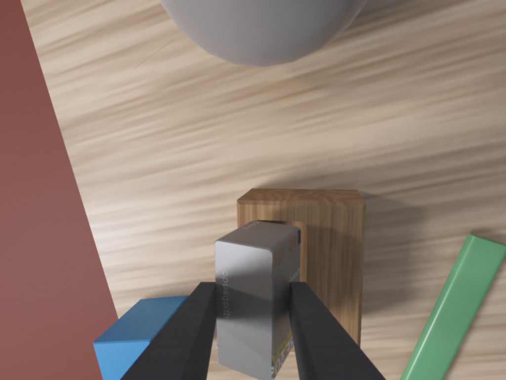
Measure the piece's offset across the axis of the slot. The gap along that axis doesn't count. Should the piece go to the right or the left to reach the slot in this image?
The right
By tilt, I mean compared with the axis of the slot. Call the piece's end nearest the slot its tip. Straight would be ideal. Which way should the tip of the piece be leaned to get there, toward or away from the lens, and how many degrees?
Away from the lens, 5°
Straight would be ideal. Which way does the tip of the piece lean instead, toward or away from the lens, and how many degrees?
Toward the lens, 5°
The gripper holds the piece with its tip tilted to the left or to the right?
The tip is tilted to the right.
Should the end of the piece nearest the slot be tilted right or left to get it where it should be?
left
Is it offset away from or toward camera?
Toward
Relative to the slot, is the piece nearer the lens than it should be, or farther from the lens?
Nearer
